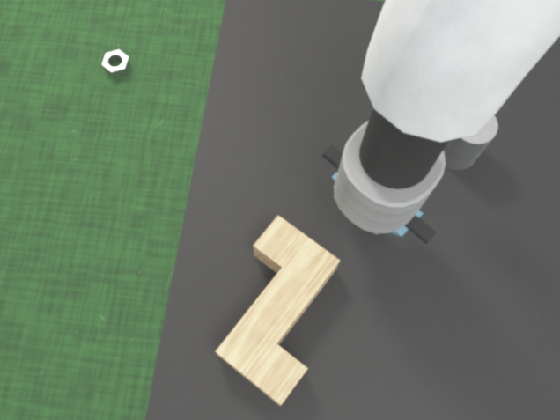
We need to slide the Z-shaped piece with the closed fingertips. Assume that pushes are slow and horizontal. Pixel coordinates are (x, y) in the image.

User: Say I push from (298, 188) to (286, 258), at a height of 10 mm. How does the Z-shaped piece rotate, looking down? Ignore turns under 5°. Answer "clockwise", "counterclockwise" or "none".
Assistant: none

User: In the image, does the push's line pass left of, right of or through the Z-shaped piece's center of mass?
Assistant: Through it

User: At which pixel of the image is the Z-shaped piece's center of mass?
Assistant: (279, 308)

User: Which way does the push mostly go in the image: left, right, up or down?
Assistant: down
